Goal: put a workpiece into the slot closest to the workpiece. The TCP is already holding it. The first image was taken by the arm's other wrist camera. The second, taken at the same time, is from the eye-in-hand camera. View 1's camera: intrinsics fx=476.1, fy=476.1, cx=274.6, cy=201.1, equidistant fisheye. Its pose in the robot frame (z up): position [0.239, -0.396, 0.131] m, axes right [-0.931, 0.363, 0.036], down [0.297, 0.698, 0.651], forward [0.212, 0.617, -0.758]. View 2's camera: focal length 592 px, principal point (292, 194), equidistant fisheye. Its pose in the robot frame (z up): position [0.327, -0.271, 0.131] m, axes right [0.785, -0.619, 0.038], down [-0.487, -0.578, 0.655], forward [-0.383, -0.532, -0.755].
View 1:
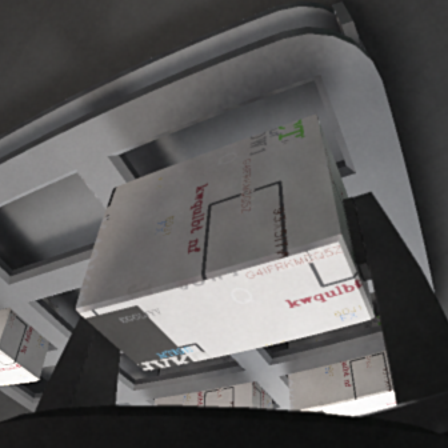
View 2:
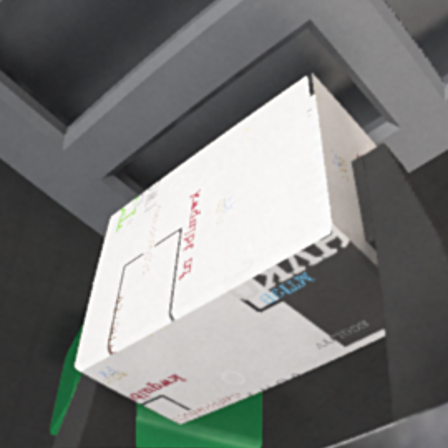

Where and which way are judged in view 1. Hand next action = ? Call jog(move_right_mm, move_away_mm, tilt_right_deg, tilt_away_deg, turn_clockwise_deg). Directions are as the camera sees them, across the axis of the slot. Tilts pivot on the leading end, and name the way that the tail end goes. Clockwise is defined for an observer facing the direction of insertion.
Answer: jog(0.1, 0.2, 0, 0, 0)
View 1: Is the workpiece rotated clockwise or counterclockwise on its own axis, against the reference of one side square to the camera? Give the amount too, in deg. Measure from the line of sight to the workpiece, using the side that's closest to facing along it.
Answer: 27.3° counterclockwise
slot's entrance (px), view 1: (232, 163)
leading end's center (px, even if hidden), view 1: (230, 189)
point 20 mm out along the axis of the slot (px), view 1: (229, 213)
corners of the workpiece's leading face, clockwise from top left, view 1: (118, 187), (313, 116), (343, 191), (164, 247)
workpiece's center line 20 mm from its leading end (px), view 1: (226, 246)
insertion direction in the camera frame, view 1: [-0.04, -0.65, 0.76]
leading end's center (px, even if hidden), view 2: (243, 187)
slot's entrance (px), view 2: (244, 153)
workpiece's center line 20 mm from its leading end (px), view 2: (241, 259)
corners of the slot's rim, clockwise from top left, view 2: (111, 180), (308, 32), (388, 126), (196, 247)
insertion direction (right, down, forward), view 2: [-0.04, -0.65, 0.75]
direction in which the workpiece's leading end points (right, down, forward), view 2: [-0.04, -0.66, 0.75]
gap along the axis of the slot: 11.3 mm
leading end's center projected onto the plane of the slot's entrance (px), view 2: (245, 154)
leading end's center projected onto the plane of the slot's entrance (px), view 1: (231, 163)
